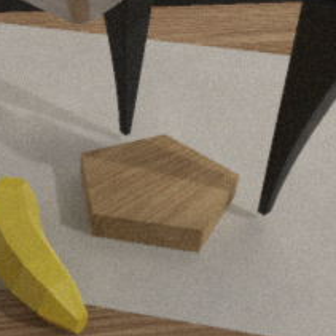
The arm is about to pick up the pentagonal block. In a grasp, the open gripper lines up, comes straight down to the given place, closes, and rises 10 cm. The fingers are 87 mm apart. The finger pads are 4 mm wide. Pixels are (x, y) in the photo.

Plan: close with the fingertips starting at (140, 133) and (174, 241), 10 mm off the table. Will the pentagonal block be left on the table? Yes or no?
No
